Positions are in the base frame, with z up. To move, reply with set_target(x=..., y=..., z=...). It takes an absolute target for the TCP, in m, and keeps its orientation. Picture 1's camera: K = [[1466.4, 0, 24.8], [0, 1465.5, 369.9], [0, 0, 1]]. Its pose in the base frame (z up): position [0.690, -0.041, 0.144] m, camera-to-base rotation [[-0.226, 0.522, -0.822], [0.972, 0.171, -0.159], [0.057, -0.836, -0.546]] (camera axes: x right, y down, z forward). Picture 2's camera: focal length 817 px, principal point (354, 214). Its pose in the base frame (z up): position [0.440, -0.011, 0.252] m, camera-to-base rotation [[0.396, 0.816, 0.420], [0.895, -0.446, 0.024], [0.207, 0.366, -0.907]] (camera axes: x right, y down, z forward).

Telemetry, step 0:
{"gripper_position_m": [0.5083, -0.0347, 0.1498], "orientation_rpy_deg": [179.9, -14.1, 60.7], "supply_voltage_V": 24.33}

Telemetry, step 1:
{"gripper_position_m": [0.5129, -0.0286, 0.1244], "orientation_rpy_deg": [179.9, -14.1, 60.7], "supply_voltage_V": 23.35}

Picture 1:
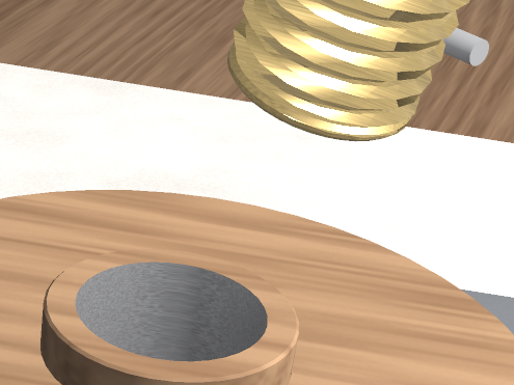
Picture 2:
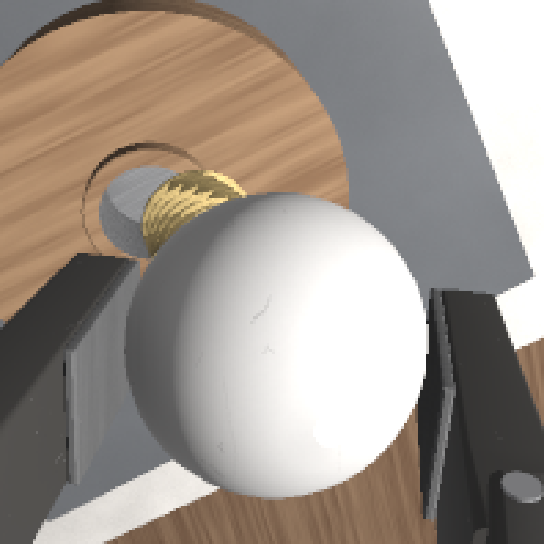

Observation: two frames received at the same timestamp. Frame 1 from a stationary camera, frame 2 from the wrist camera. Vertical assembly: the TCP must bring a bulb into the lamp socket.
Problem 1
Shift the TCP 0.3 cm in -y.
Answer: set_target(x=0.5129, y=-0.0316, z=0.1244)
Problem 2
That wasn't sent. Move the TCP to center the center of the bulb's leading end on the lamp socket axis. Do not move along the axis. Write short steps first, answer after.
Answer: Now at [0.5129, -0.0286, 0.1244]
Move by [0.0051, -0.0148, 0.0000]
x: 0.5129 + 0.0051 = 0.5180
y: -0.0286 - 0.0148 = -0.0434
z: 0.1244 + 0.0000 = 0.1244
Answer: set_target(x=0.5180, y=-0.0434, z=0.1244)
